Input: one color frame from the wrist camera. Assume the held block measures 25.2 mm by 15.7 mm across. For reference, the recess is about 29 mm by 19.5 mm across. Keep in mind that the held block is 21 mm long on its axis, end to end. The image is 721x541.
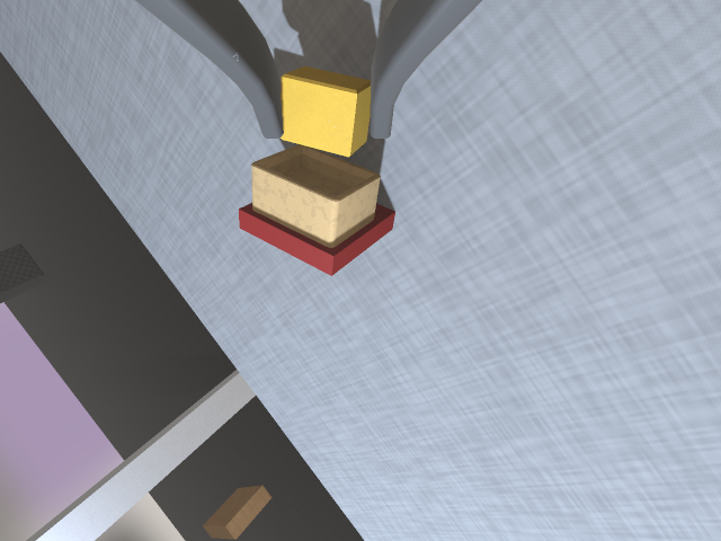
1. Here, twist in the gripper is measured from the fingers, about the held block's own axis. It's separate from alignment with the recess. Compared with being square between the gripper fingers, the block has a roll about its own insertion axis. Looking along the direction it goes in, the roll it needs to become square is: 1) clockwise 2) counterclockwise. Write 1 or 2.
2

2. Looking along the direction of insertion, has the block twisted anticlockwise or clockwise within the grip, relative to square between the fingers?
clockwise

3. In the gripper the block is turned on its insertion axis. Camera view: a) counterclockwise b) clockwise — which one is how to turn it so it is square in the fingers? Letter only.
a

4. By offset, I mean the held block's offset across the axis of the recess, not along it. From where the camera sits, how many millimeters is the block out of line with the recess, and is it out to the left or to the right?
1.8 mm, to the right

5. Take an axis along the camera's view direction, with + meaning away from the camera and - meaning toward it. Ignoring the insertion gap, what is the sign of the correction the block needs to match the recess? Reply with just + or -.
-

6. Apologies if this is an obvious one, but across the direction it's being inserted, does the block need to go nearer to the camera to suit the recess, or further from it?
nearer

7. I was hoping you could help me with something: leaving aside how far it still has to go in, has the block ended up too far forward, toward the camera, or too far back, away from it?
back

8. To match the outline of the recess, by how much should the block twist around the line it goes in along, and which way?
Clockwise, 13°.

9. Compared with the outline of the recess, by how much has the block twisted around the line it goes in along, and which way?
Anticlockwise, 13°.

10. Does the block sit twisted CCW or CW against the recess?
It sits twisted 13° CCW.
